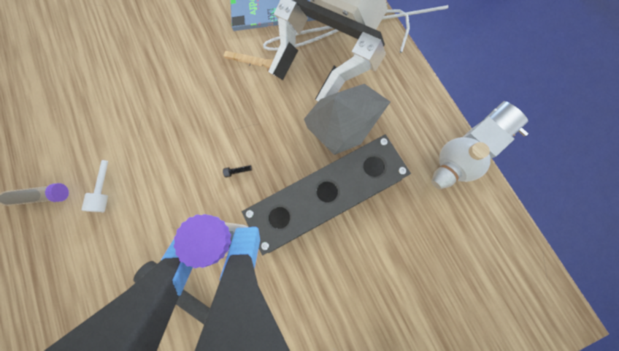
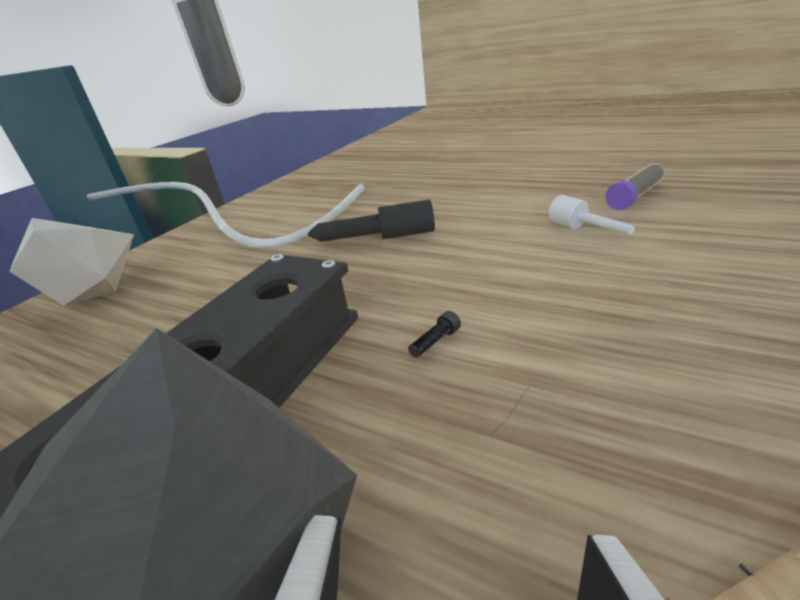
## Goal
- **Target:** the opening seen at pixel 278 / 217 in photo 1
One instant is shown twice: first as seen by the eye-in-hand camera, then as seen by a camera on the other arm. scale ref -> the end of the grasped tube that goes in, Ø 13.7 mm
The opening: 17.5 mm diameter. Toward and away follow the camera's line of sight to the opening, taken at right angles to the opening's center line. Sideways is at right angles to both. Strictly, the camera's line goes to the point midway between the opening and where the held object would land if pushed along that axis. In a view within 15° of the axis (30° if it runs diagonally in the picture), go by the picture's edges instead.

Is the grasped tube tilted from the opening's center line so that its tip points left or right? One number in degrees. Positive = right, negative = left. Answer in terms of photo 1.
-2.7
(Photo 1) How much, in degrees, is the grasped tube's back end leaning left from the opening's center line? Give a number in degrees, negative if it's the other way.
-2.7
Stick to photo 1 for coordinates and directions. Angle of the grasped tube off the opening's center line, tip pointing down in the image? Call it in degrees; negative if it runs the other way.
0.1
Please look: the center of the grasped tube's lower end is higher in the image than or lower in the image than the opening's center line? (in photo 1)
Lower
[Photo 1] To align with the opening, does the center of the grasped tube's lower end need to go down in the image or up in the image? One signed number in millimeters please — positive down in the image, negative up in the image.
-15
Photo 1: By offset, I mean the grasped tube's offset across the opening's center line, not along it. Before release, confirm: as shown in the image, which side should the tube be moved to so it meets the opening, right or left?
Right
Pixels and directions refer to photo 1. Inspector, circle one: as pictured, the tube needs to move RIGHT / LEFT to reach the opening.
Right
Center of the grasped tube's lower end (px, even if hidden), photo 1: [243, 238]
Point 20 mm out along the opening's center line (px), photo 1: [274, 215]
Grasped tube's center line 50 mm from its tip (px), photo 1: [207, 240]
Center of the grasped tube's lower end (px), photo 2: [231, 105]
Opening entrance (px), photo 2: [275, 285]
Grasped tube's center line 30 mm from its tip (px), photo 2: [196, 5]
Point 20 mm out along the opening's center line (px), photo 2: [261, 240]
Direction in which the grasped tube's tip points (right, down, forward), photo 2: [0.16, 0.82, 0.55]
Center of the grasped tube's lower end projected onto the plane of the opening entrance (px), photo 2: [280, 266]
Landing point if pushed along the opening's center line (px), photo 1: [267, 236]
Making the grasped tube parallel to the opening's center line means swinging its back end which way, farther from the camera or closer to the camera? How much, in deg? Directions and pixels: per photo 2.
Farther, 0.8°
